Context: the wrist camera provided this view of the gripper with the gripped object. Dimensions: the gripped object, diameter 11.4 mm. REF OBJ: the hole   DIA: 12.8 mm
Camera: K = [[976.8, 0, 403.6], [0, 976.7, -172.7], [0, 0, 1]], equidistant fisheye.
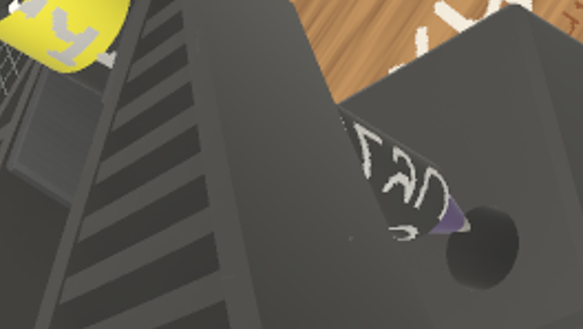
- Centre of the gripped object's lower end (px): (467, 227)
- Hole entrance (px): (481, 247)
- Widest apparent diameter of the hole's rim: 87 px
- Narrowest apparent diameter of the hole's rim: 70 px
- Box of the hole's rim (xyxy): [446, 205, 518, 290]
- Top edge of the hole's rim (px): (494, 206)
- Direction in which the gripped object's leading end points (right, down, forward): [0.49, 0.55, 0.68]
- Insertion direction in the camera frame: [0.64, 0.47, 0.61]
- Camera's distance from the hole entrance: 14.5 cm
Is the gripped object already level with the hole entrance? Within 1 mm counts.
Yes
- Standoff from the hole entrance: 0 mm
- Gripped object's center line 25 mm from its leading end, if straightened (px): (351, 190)
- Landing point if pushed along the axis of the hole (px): (468, 227)
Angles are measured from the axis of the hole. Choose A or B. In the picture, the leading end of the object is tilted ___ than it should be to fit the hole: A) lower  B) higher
A
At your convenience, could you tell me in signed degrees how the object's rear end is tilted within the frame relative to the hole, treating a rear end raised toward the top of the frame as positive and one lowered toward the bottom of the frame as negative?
+4.7°
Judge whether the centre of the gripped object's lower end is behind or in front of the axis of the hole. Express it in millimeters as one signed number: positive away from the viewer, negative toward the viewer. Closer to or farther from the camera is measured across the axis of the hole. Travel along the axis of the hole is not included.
+3
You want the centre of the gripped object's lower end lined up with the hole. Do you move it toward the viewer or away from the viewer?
Toward
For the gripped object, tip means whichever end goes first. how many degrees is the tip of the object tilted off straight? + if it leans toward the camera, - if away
-9.7°
